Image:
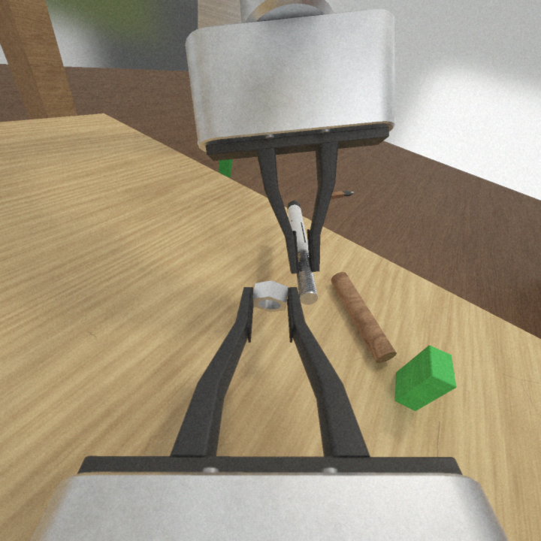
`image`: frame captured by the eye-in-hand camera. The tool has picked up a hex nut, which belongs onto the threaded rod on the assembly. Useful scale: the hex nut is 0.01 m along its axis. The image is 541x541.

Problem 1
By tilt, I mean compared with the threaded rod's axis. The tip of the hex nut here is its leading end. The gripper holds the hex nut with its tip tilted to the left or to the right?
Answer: The tip is tilted to the right.

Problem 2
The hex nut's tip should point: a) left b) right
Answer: a

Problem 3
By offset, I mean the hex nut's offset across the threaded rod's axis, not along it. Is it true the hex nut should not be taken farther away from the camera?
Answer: No

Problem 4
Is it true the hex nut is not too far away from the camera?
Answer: Yes

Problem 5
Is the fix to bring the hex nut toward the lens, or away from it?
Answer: Away from the lens, 14.4 mm.

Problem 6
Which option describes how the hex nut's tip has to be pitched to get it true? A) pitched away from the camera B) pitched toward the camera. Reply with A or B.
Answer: A

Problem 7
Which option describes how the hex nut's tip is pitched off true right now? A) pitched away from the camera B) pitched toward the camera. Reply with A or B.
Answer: B

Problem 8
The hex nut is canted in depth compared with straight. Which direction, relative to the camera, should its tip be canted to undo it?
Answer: Away from the camera

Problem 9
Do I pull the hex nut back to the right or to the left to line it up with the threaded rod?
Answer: right

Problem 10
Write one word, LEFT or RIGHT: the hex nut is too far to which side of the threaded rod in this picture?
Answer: LEFT
